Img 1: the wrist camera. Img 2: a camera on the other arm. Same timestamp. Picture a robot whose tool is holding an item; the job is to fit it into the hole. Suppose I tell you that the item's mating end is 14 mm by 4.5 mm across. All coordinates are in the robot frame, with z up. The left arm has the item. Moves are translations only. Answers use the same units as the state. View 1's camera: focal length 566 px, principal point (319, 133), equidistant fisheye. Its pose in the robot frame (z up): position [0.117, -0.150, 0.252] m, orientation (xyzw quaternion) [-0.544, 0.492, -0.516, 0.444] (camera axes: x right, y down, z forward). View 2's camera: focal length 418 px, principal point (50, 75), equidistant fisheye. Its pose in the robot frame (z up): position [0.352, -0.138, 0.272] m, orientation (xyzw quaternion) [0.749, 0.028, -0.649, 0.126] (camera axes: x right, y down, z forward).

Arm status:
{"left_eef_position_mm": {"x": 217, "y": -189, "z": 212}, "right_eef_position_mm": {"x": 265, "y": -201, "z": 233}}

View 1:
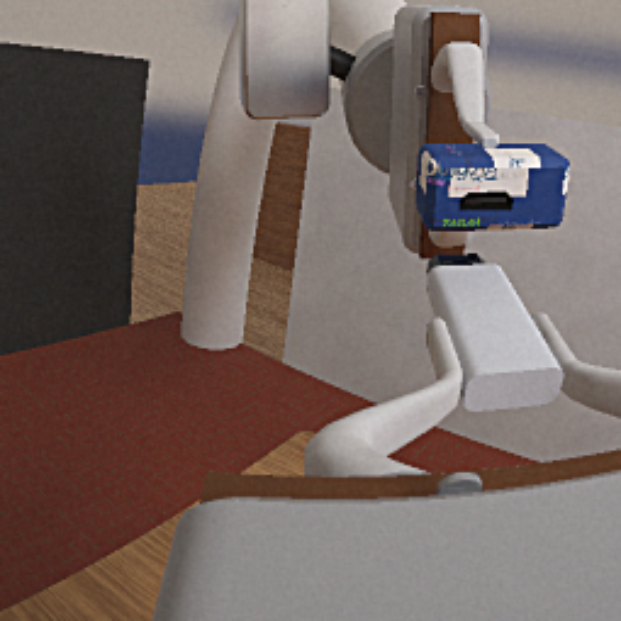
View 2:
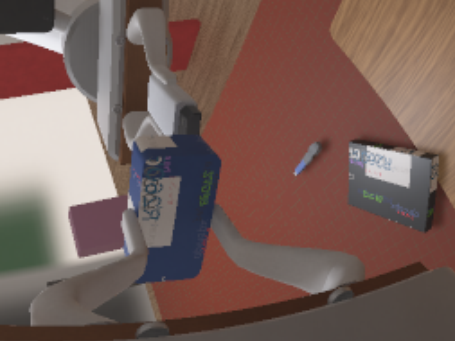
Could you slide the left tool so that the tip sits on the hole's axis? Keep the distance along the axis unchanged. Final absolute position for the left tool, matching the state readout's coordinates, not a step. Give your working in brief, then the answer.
Now at {"x": 217, "y": -189, "z": 212}
Move by {"x": -2, "y": -9, "z": 12}
x: 217 - 2 = 215
y: -189 - 9 = -198
z: 212 + 12 = 224
Final answer: {"x": 215, "y": -198, "z": 224}
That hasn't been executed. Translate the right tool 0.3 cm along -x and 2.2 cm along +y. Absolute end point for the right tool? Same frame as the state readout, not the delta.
{"x": 262, "y": -179, "z": 233}
